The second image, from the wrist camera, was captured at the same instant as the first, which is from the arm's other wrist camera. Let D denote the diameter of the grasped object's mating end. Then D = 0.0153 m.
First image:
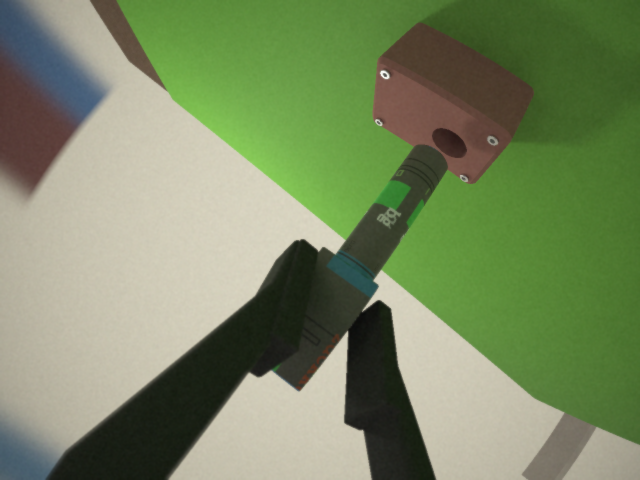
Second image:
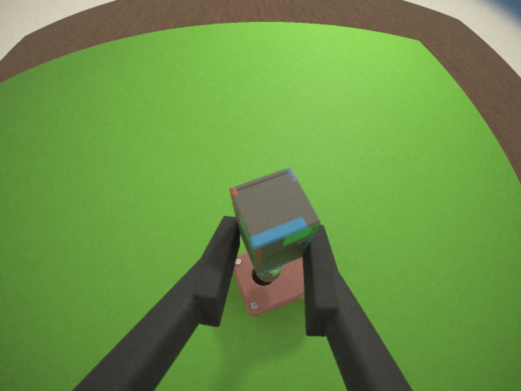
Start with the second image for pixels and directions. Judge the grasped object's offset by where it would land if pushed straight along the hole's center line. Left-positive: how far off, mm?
-3 mm
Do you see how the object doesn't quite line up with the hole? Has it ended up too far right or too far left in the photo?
It's ended up too far right.
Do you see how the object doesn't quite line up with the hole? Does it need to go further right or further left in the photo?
It needs to go further left.
